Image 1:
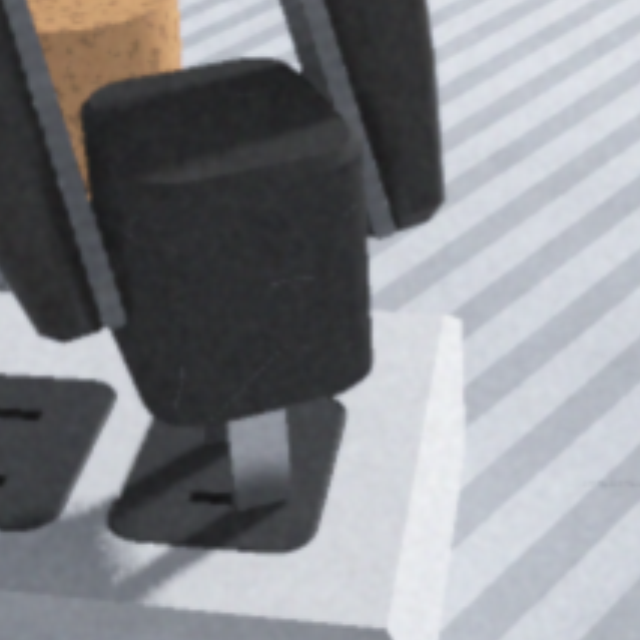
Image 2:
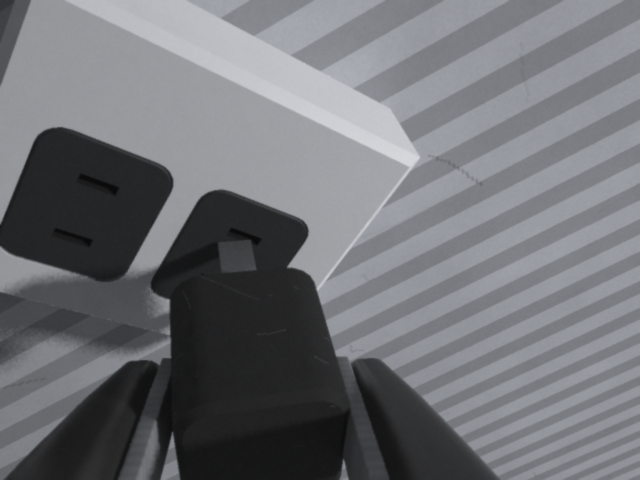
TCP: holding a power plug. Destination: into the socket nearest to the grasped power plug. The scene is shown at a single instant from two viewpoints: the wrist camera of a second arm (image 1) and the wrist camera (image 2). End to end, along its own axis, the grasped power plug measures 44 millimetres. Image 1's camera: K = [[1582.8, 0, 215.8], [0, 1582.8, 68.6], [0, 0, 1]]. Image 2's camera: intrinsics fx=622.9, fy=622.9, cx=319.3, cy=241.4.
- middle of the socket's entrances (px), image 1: (231, 463)
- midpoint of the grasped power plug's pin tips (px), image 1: (245, 469)
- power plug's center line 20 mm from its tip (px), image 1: (232, 318)
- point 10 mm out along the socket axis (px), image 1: (224, 389)
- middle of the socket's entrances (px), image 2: (229, 259)
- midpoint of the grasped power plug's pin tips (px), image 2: (235, 267)
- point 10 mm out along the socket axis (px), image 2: (234, 294)
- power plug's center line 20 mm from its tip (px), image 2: (246, 341)
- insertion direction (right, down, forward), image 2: [-0.20, -0.62, 0.76]
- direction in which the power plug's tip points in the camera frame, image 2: [-0.20, -0.62, 0.76]
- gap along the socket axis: 0.2 mm
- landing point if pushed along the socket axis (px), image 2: (235, 266)
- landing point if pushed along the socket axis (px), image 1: (245, 470)

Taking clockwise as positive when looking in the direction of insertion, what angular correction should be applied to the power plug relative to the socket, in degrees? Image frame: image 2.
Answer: 29°

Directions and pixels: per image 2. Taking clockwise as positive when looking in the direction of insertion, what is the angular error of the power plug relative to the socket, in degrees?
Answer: -29°

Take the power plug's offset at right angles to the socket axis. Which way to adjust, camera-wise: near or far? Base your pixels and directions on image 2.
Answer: Near.

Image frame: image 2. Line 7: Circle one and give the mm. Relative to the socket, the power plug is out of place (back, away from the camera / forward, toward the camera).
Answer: Back, away from the camera, 2.0 mm

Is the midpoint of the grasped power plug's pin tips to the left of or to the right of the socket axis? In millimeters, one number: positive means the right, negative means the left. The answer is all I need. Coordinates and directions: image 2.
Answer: 0.9

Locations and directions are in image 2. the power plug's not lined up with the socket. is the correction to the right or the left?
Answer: to the left

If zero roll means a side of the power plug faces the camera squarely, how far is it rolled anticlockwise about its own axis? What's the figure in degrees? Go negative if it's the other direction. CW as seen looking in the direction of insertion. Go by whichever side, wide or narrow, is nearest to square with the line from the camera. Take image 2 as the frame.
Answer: -5

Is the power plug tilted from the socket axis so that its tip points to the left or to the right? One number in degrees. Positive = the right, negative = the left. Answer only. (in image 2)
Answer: 0
